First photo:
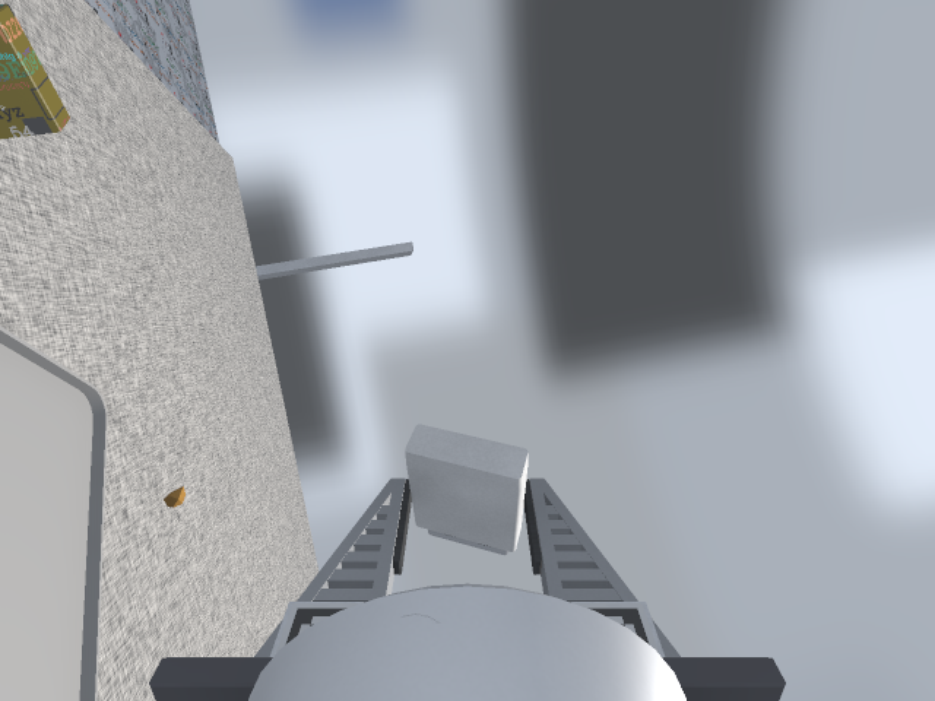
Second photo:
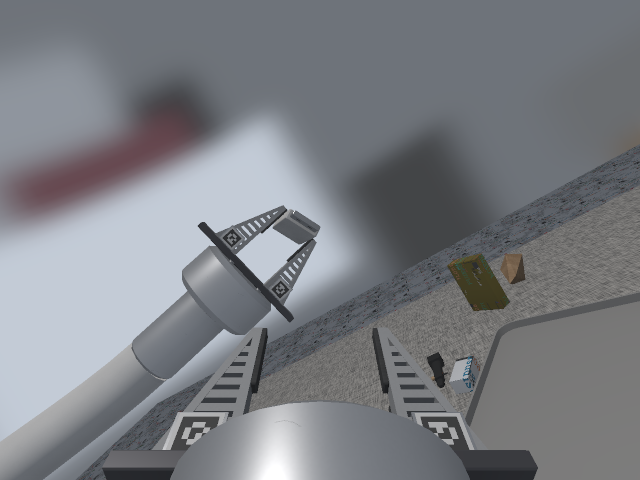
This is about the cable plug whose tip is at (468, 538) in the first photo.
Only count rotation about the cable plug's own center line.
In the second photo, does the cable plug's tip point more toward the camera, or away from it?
toward
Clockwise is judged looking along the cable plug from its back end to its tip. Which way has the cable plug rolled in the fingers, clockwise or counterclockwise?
clockwise
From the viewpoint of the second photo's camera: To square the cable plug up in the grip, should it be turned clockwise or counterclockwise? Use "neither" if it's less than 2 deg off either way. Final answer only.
clockwise
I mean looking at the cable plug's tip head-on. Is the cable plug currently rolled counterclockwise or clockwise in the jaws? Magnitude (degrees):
counterclockwise, 17 deg
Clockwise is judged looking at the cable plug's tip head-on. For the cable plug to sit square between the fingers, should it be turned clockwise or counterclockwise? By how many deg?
clockwise, 17 deg
